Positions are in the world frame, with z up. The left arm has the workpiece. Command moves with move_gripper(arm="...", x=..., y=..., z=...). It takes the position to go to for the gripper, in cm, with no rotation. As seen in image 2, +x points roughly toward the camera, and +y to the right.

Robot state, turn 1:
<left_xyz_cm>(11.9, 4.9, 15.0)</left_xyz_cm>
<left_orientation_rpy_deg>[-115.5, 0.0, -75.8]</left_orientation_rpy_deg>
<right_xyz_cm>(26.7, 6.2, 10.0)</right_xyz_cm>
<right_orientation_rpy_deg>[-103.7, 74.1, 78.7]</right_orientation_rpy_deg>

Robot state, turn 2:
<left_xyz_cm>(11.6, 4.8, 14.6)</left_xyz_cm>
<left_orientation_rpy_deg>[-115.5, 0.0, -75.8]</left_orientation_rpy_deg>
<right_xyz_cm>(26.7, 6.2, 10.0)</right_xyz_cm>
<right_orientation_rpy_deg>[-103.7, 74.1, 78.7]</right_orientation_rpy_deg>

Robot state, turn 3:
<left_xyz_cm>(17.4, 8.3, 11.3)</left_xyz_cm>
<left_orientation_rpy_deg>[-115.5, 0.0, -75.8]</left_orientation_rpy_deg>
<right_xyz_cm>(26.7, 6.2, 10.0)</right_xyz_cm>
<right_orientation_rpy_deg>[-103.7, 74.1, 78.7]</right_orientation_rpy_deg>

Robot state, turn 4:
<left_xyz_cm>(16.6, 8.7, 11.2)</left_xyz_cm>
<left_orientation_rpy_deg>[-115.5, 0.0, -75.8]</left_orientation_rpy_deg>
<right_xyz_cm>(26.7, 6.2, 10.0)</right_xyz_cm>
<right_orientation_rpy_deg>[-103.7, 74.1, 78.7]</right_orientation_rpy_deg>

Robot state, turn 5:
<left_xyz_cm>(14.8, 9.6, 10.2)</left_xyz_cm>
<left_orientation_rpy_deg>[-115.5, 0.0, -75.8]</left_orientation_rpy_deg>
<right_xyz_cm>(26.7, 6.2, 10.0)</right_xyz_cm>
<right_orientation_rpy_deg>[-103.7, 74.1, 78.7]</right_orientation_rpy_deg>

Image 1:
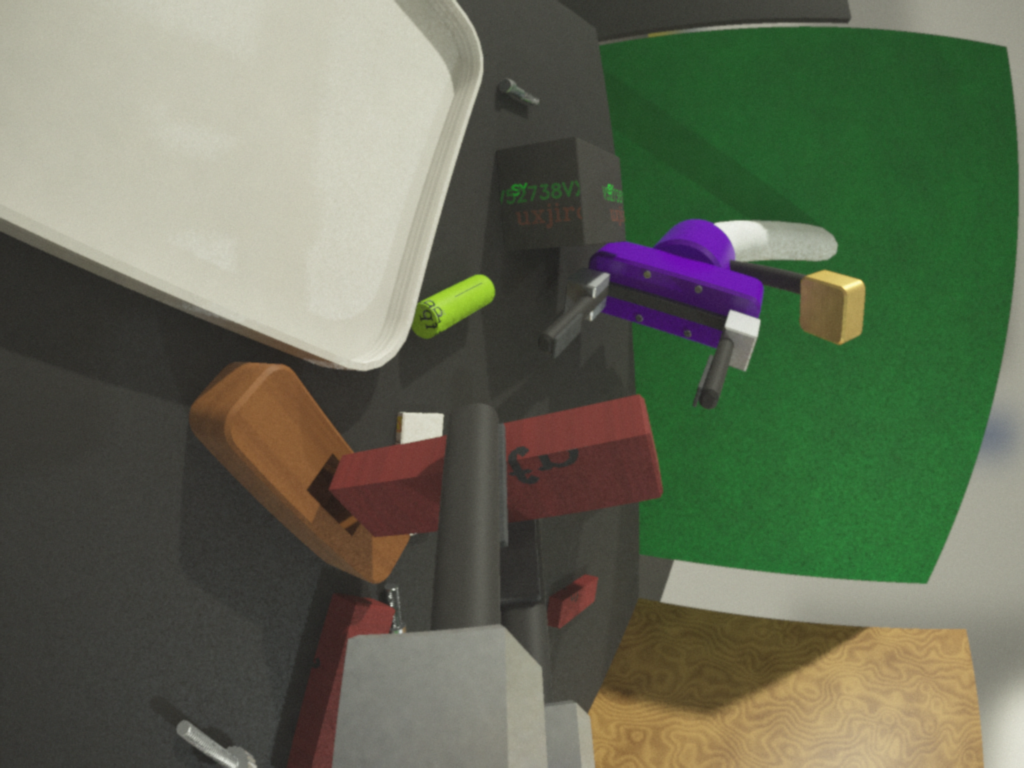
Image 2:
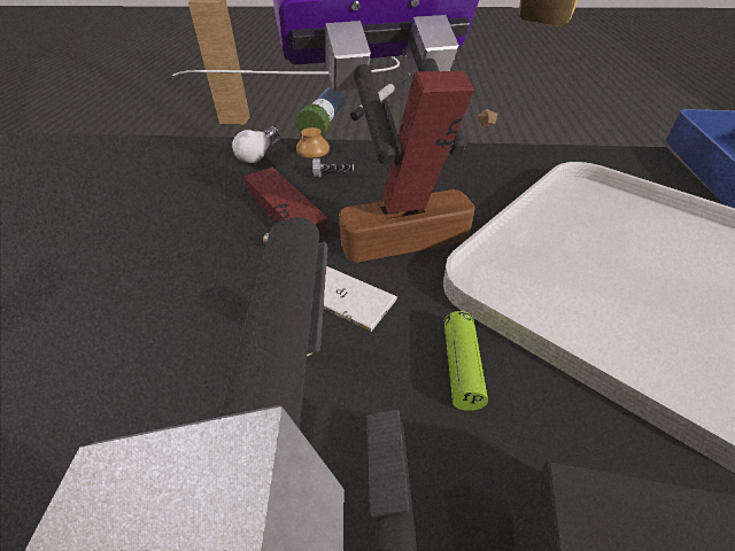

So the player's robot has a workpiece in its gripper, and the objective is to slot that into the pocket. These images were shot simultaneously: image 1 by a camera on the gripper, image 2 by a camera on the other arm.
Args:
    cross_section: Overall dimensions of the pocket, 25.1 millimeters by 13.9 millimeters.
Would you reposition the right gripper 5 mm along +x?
move_gripper(arm="right", x=27.2, y=6.2, z=10.0)

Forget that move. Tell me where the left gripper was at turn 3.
(17.4, 8.3, 11.3)

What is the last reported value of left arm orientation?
[-115.5, 0.0, -75.8]

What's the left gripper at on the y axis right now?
9.6 cm
